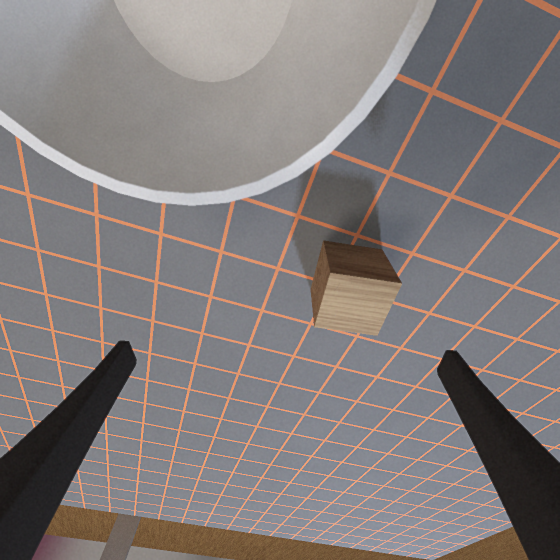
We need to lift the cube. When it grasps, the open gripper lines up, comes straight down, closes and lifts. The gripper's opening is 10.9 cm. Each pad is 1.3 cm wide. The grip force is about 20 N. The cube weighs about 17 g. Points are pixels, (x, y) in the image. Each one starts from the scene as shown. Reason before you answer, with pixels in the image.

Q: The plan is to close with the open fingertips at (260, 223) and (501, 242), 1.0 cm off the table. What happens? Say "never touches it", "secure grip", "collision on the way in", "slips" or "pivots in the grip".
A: Way in: clear.
Between the pads: nothing. They close 0.4 cm to the side of it.
Answer: never touches it

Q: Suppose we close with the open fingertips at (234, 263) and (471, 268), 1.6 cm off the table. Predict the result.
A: Way in: clear.
The fingers overlap it by 1.5 cm from their tips.
Width at the pads: 3.1 cm
Once gripped, the pads press on it head-on.
Weight: about 17 g
Center of mass: (349, 286), 1.3 cm horizontally from the middle of where it's gripped
The pads can hold that.
Answer: It's held firmly, and lifts cleanly.
